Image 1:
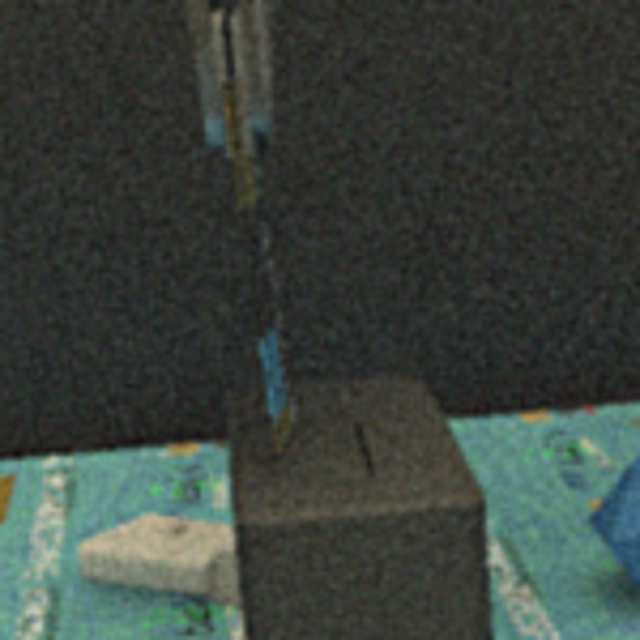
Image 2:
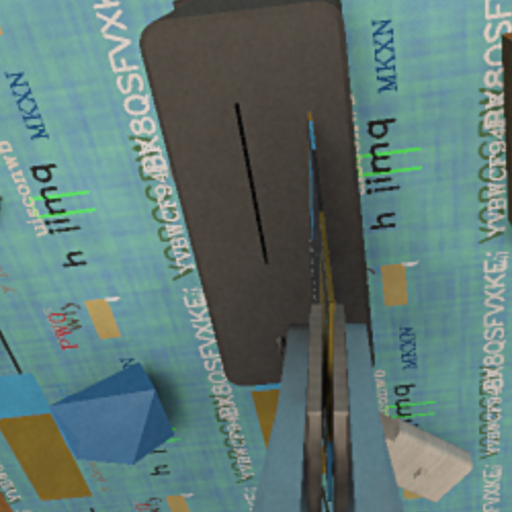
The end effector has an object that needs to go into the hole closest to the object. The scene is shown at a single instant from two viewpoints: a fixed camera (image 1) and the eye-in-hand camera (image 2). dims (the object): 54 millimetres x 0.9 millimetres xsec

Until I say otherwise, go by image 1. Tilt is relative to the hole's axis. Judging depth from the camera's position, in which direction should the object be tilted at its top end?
Toward the camera's position
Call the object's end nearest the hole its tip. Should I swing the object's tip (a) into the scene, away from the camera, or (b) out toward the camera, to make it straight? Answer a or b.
a
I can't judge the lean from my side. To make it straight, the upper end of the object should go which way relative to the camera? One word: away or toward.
toward
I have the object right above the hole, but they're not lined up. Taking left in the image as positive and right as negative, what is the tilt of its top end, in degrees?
3°
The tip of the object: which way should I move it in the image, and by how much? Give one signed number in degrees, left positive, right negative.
3°
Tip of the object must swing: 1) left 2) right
1
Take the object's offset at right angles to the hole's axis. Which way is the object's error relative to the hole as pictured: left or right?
Left
